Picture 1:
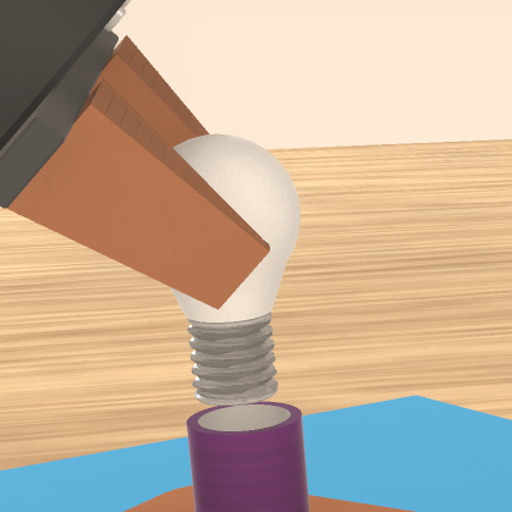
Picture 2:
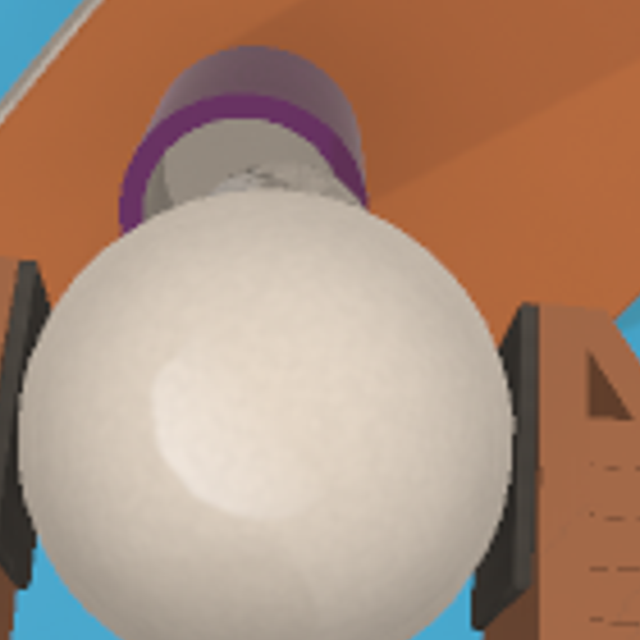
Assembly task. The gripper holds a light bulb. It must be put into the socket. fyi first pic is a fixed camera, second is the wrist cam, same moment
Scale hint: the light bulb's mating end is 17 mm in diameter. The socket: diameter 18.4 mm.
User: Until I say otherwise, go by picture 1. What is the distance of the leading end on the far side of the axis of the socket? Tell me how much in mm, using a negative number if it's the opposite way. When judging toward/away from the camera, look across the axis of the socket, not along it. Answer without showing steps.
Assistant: -3.7
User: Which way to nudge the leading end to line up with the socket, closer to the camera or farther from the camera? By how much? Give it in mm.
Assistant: farther, 3.7 mm
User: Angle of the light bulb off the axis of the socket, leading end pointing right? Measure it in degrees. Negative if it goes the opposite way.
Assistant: 0.0
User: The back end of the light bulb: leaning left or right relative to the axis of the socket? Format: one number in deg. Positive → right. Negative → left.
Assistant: 0.0
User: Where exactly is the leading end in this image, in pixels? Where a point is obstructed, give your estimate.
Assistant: (236, 394)
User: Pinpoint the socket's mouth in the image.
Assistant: (244, 417)
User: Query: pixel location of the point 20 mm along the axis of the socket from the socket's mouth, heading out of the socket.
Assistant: (235, 321)
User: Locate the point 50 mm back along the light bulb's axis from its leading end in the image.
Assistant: (213, 144)
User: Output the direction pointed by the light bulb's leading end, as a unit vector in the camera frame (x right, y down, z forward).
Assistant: [0.04, 0.95, 0.31]
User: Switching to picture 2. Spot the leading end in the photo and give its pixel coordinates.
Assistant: (281, 250)
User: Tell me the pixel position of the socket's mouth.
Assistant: (243, 215)
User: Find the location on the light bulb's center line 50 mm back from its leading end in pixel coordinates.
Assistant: (254, 553)
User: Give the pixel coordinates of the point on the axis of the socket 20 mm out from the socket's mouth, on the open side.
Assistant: (229, 293)
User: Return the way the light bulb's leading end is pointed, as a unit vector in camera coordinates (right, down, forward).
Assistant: [0.08, -0.40, 0.91]
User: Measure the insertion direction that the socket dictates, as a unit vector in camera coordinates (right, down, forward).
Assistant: [0.08, -0.40, 0.91]
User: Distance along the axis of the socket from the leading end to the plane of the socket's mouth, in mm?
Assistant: 5.9 mm
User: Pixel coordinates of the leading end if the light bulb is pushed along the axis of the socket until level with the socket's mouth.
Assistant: (283, 229)
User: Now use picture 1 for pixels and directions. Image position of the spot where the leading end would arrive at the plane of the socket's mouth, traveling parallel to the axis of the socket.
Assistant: (239, 423)
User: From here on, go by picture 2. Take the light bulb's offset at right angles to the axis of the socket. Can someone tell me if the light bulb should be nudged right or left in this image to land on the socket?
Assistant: It should be nudged left.
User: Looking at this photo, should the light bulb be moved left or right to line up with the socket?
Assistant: It should be moved left.
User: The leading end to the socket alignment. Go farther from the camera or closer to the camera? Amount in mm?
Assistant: closer, 0.8 mm
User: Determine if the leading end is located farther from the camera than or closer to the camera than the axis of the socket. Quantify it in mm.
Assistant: farther, 0.8 mm
